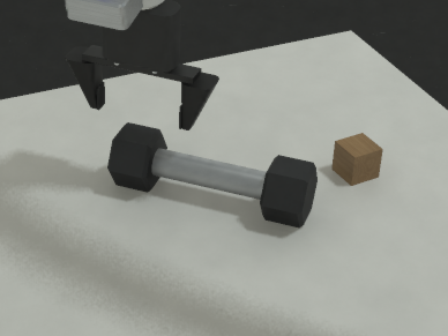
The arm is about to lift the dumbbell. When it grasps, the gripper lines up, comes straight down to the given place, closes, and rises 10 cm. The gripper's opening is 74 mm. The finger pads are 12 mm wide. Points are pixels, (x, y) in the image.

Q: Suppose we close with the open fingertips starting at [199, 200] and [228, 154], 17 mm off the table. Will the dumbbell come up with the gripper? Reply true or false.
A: true
